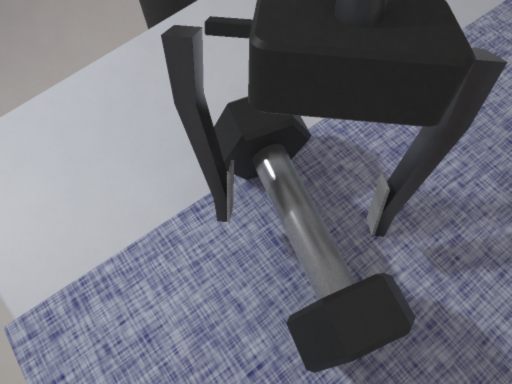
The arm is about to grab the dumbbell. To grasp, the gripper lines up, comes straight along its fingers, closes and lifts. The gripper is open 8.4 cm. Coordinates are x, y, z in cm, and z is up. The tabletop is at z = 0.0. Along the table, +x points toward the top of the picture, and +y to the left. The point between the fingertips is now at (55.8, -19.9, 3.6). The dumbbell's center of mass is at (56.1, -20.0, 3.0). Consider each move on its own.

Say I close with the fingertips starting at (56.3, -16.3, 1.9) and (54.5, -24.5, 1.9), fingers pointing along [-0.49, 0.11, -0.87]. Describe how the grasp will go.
It swings in the fingers, since they grip too far from its center of mass.

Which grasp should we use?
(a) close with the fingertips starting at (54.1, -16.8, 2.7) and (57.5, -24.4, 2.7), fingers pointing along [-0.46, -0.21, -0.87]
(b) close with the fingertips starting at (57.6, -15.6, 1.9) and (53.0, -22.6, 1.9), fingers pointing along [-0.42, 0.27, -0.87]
(a)

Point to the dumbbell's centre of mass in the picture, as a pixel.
(300, 218)

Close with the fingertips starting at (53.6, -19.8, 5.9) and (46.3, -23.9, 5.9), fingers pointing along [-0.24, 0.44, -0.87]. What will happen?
It slips out of the fingers as they lift.

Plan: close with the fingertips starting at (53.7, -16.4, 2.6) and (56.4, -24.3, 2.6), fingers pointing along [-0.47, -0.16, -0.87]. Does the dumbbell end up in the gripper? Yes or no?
Yes

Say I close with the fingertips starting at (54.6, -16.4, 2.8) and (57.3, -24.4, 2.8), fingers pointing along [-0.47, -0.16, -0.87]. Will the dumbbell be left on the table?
No

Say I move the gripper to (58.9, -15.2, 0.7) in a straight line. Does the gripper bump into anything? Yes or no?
Yes
